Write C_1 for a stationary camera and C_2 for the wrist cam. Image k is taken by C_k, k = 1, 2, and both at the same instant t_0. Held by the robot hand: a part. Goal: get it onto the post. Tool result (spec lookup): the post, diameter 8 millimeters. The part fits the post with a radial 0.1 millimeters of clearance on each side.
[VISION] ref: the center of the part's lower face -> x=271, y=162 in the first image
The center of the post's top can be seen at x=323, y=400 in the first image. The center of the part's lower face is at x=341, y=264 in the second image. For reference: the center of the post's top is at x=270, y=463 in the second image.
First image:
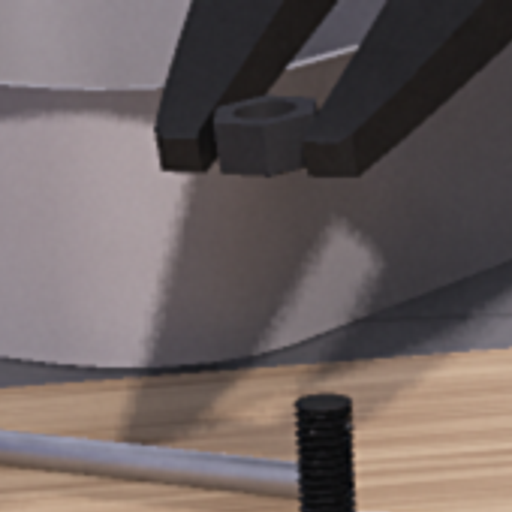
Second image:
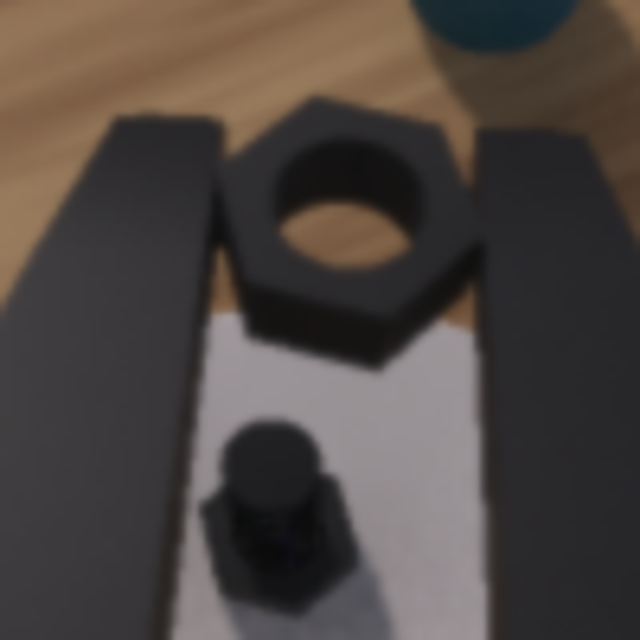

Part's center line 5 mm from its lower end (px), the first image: x=266, y=123
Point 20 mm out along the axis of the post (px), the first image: x=316, y=249
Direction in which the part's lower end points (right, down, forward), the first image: [0.10, 0.90, 0.42]
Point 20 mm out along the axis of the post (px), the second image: x=261, y=372
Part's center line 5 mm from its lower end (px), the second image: x=347, y=218
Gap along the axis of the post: 31.7 mm
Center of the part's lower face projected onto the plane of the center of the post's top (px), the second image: x=335, y=435
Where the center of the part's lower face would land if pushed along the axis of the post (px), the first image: x=282, y=403
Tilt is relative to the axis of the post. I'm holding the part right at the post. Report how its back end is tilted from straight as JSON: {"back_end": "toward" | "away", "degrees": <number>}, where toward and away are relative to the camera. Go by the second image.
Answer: {"back_end": "away", "degrees": 5}
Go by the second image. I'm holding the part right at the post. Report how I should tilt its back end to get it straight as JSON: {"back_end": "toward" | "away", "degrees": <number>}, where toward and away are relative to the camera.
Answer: {"back_end": "toward", "degrees": 5}
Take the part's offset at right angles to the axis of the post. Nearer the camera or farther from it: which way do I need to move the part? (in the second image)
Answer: Nearer the camera.
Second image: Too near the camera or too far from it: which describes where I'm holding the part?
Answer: Too far from it.
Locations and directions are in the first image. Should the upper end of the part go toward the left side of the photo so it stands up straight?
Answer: No
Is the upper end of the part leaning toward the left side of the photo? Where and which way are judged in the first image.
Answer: Yes
